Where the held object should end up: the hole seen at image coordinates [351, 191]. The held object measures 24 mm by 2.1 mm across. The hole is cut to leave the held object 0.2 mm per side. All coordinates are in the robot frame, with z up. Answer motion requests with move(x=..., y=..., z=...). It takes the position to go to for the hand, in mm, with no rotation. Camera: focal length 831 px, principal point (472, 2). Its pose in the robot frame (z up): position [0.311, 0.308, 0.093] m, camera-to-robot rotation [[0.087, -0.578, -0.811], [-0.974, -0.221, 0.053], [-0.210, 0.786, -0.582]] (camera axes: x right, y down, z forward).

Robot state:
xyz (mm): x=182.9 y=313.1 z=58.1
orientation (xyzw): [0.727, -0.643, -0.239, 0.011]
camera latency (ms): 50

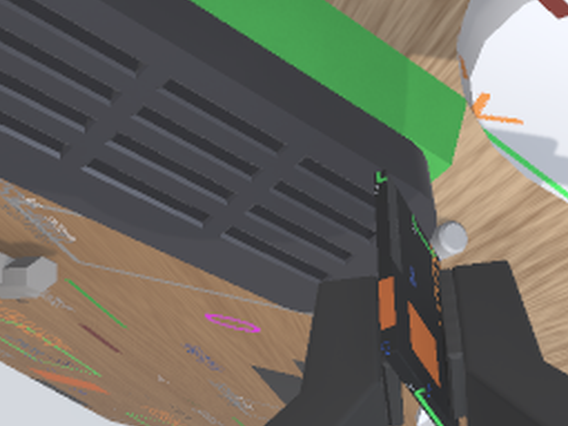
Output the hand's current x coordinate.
182.9
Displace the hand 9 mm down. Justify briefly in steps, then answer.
Now at x=182.9 y=313.1 z=58.1
Move by x=0.0 y=0.0 z=-9.0
x: 182.9 + 0.0 = 182.9
y: 313.1 + 0.0 = 313.1
z: 58.1 - 9.0 = 49.1
Answer: move(x=182.9, y=313.1, z=49.1)
